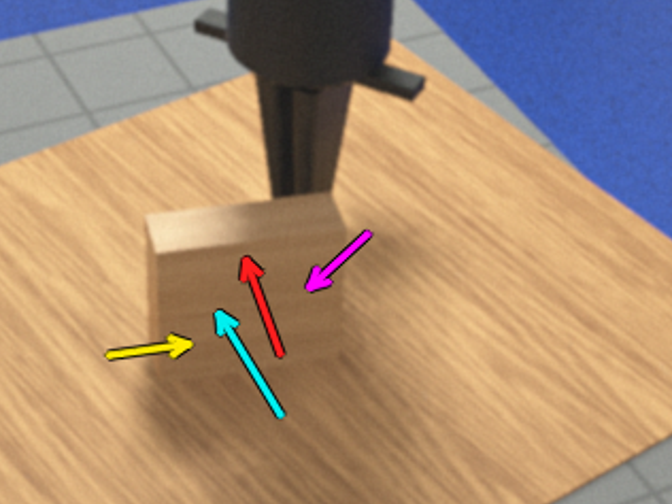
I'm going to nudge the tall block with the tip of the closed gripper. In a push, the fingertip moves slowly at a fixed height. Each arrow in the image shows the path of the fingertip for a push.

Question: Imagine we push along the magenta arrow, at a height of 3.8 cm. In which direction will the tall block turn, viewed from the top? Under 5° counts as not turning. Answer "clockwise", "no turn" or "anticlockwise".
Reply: clockwise
